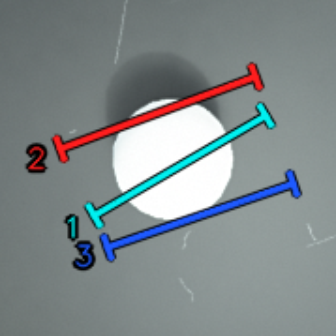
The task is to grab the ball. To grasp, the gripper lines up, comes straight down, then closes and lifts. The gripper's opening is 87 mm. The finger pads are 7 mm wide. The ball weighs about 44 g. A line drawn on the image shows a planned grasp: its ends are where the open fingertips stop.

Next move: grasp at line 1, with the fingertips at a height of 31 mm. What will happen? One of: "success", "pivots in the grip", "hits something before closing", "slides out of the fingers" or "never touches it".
success
